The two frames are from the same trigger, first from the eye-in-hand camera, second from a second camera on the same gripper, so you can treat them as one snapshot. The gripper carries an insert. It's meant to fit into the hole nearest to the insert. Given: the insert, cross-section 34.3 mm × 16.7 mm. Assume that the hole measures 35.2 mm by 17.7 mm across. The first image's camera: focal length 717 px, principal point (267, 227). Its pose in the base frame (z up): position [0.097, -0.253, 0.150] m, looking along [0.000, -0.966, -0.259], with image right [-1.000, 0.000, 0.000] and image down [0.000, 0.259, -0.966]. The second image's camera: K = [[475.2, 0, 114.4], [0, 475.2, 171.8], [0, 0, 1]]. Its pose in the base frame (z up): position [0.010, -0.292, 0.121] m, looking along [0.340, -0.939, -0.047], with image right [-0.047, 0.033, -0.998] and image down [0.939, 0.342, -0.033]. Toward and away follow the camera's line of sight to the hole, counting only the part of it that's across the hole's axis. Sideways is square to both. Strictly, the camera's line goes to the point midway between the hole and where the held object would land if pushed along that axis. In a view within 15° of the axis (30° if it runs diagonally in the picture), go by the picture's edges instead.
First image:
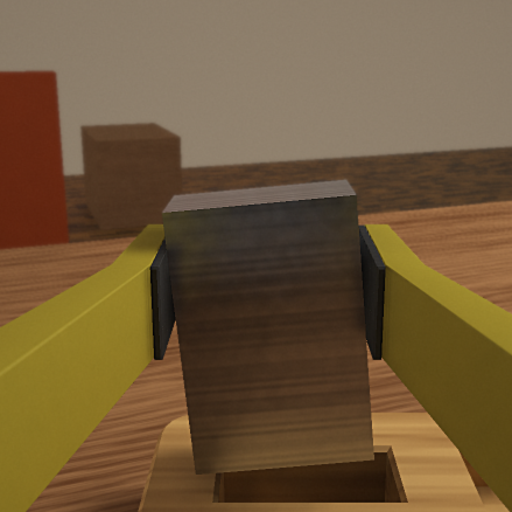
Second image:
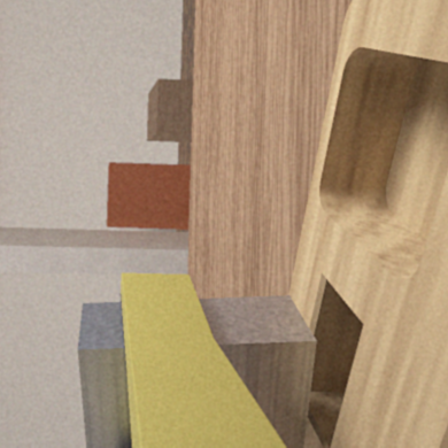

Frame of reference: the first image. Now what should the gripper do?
Swing the insert's tail end 5° to the right, pivoting on its leading end. Move the insert 4.8 mm to the right and 0.7 mm toward the viewer. Then slide it straight in.
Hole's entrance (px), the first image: (307, 472)
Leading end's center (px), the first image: (283, 444)
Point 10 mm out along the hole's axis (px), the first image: (308, 428)
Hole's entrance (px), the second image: (324, 362)
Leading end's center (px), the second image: (296, 375)
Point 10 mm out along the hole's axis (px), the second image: (283, 361)
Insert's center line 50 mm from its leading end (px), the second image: (91, 382)
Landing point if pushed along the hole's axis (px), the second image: (319, 375)
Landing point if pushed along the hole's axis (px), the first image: (283, 469)
